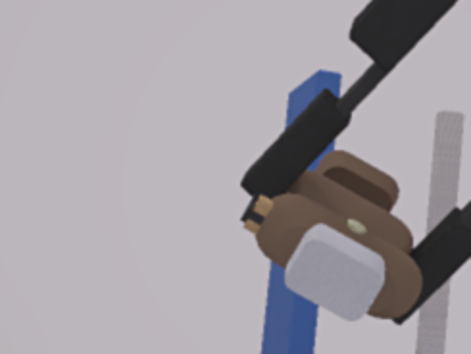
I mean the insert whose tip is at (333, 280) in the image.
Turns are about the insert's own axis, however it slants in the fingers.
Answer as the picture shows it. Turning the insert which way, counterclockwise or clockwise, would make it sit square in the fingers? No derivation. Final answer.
Clockwise
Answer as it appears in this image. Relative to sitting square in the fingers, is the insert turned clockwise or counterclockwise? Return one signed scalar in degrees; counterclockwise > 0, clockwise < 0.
13
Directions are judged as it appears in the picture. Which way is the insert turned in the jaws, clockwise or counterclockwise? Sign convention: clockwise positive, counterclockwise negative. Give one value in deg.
-13
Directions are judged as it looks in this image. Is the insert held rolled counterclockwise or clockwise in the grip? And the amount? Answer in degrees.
13° counterclockwise
